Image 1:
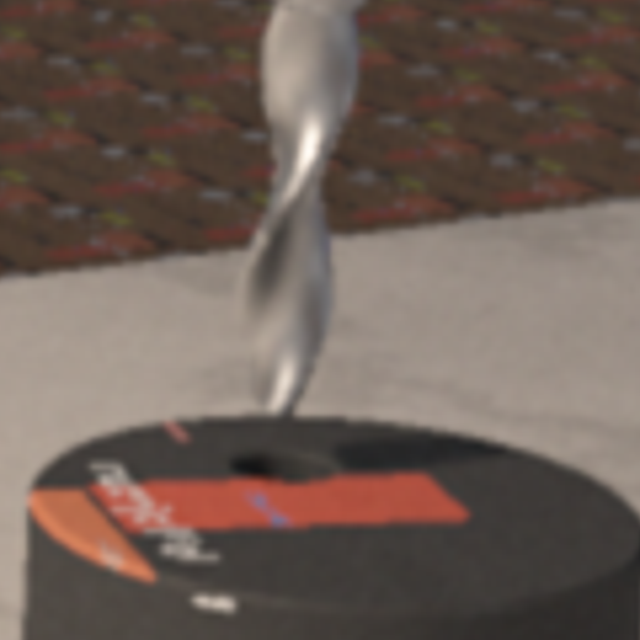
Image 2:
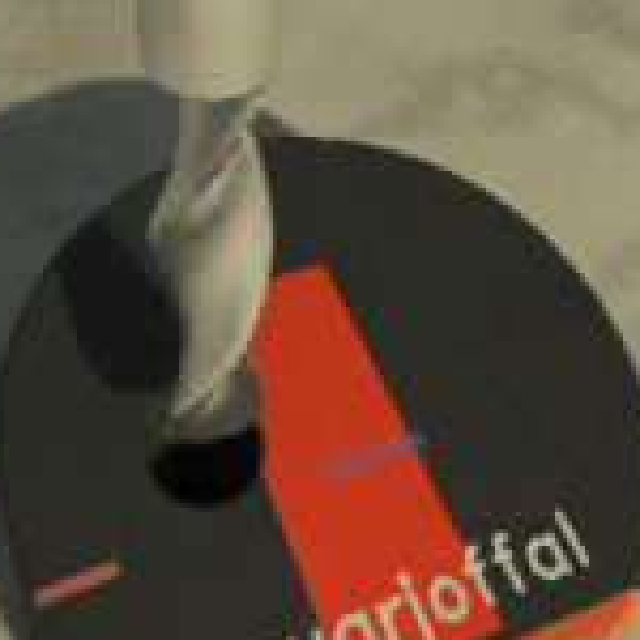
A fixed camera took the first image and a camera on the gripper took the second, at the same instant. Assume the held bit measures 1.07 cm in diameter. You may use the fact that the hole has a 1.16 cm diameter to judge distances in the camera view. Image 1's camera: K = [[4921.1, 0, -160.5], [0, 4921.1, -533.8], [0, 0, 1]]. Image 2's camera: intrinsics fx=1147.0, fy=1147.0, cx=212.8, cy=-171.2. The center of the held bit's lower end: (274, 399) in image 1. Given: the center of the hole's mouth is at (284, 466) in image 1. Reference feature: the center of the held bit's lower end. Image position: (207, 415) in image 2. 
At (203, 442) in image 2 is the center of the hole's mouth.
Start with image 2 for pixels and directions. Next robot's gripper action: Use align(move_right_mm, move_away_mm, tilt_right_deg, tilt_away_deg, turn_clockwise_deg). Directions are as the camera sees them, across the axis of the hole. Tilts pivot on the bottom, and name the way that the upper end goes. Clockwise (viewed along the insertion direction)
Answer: align(-0.4, 1.6, 0, -3, 0)
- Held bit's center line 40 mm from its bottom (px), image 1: (311, 48)
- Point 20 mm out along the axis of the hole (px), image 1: (293, 291)
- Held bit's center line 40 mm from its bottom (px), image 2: (209, 106)
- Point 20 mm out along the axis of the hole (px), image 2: (202, 324)
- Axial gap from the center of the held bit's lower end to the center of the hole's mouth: 7.8 mm
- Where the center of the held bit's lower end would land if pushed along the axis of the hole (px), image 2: (207, 458)
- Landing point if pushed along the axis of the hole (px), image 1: (270, 466)
